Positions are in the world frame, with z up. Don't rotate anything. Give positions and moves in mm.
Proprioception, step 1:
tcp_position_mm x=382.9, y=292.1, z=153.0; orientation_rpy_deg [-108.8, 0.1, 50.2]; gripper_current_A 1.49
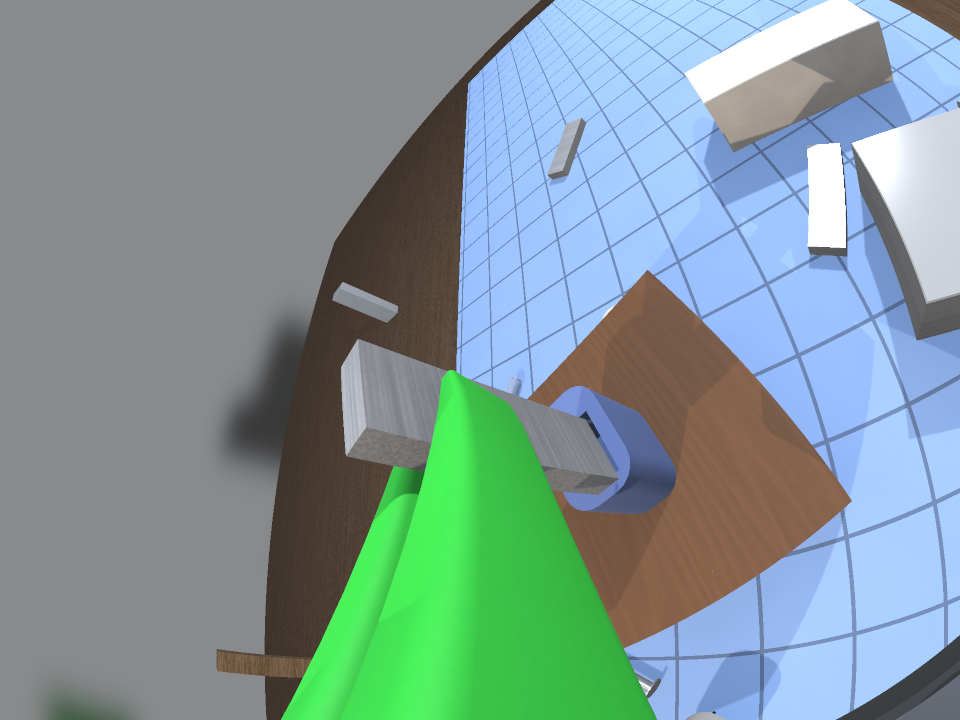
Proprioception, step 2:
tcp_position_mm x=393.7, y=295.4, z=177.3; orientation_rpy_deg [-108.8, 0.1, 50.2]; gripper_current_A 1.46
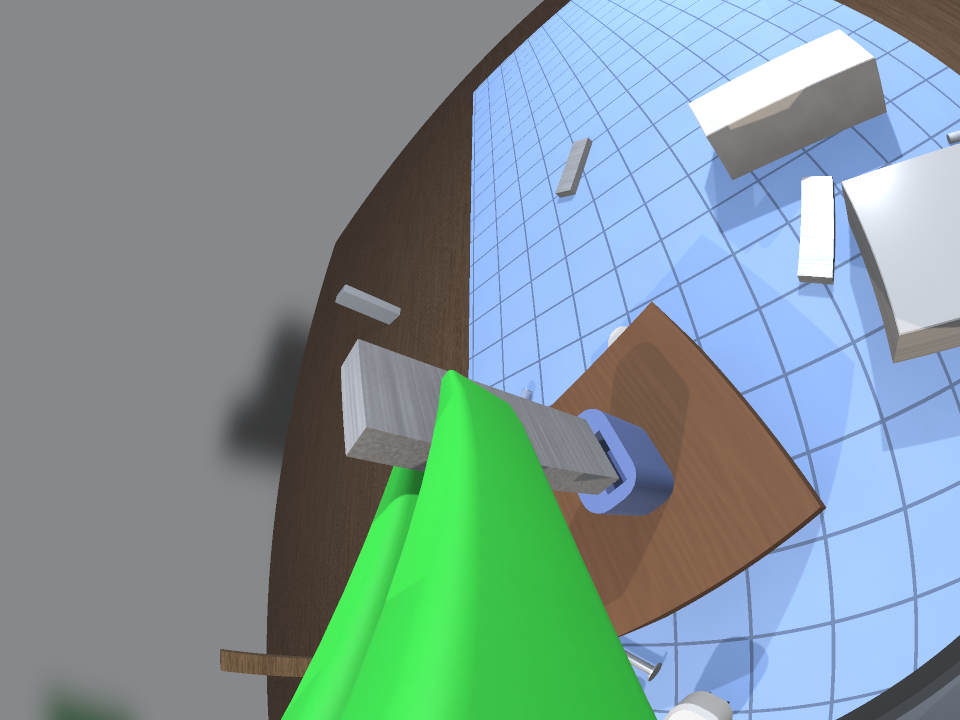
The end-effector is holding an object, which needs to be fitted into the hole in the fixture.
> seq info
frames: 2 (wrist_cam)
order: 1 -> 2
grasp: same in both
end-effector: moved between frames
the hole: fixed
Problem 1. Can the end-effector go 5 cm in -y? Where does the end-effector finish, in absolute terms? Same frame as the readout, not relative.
x=393.7, y=245.4, z=177.3
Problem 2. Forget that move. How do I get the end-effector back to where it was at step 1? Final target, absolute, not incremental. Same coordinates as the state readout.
x=382.9, y=292.1, z=153.0
